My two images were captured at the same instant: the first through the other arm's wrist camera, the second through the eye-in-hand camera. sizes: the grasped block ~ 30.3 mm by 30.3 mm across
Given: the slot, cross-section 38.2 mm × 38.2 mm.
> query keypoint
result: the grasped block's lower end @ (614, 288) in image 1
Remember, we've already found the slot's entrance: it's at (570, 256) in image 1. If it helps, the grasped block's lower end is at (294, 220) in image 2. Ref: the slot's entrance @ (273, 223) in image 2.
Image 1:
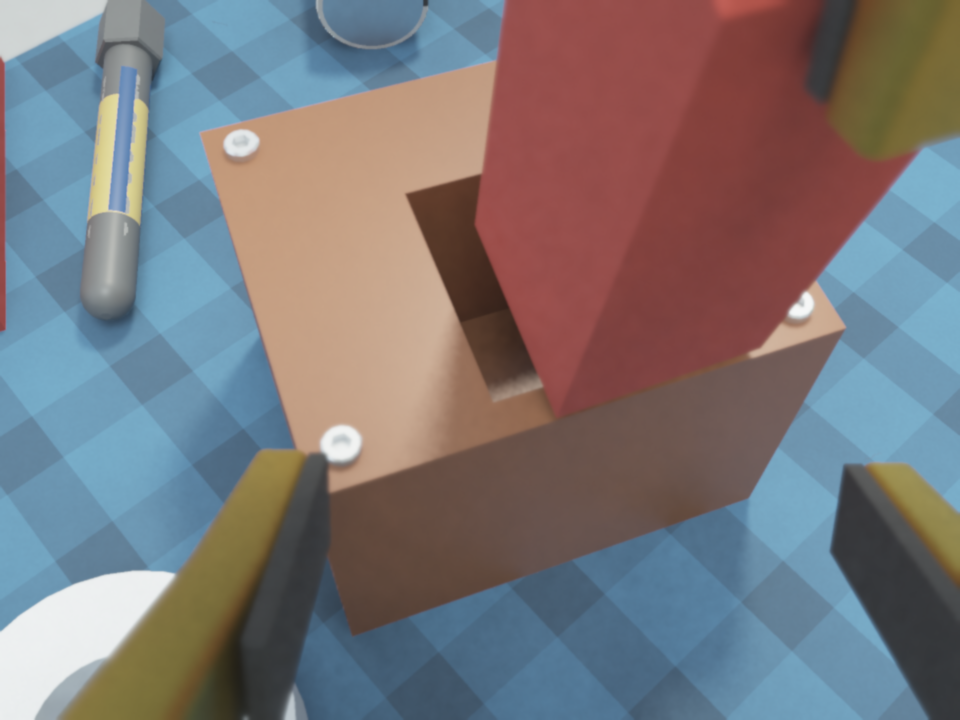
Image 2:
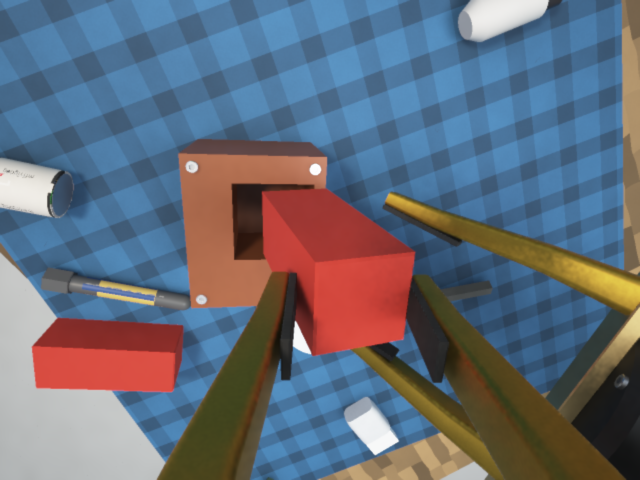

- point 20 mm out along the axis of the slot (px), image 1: (584, 162)
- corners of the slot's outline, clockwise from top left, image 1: (404, 193), (635, 132), (747, 323), (493, 402)
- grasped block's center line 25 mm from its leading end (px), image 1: (655, 194)
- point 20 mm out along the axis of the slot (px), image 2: (275, 237)
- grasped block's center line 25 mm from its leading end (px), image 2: (309, 239)
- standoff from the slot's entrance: 4 mm
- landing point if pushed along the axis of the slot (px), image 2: (293, 218)
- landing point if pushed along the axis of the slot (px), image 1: (611, 303)
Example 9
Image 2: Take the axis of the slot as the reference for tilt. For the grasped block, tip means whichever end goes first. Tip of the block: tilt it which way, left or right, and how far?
9.5° to the right
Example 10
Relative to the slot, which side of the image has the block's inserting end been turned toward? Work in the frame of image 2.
Left
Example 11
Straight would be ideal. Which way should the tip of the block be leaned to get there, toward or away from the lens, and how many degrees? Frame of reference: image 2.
Away from the lens, 2.4°
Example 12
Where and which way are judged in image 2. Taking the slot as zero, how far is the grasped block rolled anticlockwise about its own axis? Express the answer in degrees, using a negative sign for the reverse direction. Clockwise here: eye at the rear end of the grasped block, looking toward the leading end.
1.0
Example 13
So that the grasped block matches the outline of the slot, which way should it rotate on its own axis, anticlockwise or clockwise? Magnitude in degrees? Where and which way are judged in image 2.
clockwise, 1.0°
